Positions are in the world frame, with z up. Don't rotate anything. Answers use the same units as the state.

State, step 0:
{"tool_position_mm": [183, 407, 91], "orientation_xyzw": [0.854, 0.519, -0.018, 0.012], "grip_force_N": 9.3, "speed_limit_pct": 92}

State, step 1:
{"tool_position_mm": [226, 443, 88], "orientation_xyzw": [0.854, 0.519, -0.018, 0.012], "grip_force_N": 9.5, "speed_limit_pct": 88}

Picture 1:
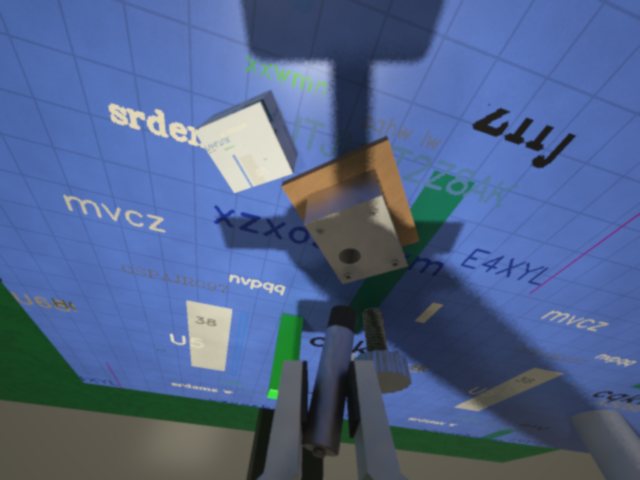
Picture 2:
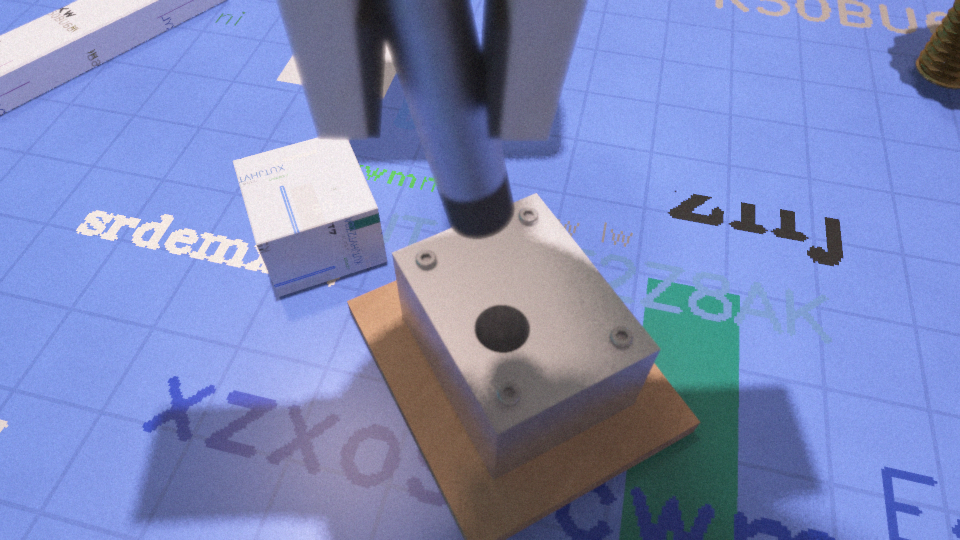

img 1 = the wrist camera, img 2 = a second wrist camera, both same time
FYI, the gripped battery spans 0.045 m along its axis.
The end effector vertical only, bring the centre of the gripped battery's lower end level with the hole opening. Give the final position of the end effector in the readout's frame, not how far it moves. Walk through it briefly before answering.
Now at [226, 443, 88]
Move by [0, 0, -33]
x: 226 + 0 = 226
y: 443 + 0 = 443
z: 88 - 33 = 55
Final answer: [226, 443, 55]
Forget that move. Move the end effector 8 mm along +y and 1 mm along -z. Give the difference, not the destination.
[0, 8, -1]
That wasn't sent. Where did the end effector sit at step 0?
[183, 407, 91]
